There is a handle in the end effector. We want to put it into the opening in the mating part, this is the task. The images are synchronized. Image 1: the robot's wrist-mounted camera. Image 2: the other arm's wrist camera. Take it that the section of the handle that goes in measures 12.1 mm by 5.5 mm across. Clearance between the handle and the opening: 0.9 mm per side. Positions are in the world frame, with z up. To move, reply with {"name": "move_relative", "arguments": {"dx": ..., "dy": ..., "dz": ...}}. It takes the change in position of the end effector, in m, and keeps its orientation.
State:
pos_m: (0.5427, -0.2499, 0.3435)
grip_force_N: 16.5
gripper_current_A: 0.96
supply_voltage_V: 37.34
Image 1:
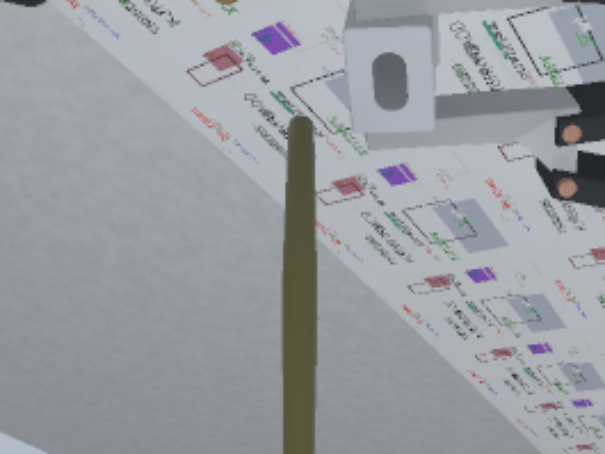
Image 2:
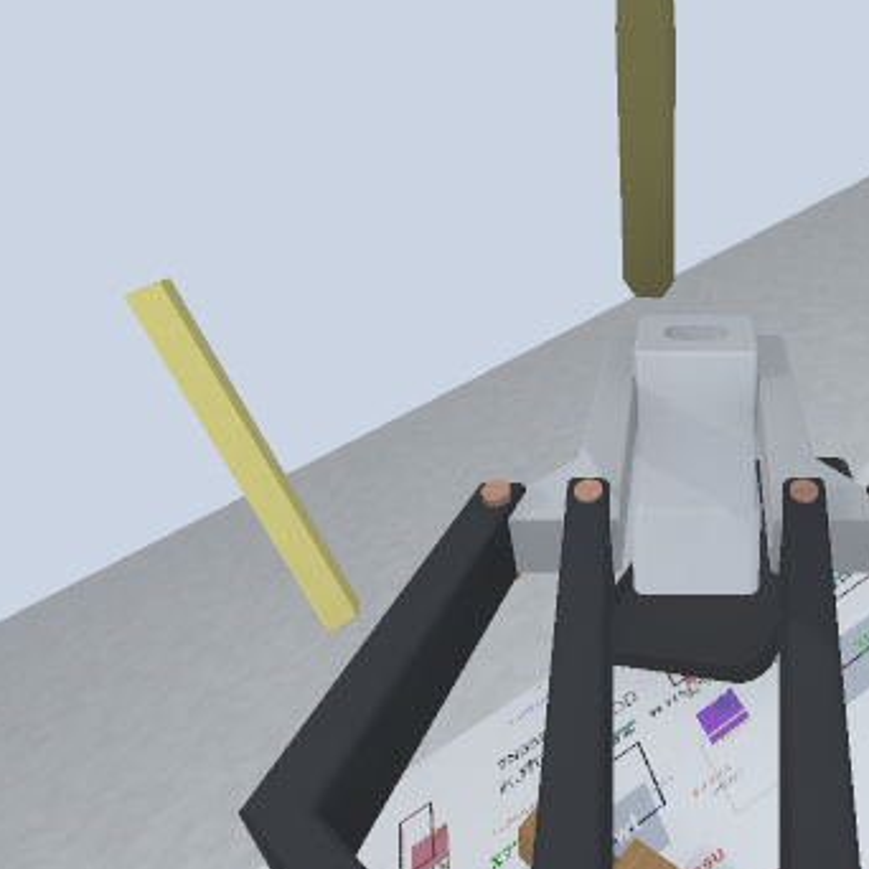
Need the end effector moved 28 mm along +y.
{"name": "move_relative", "arguments": {"dx": 0.0000, "dy": 0.0280, "dz": 0.0000}}
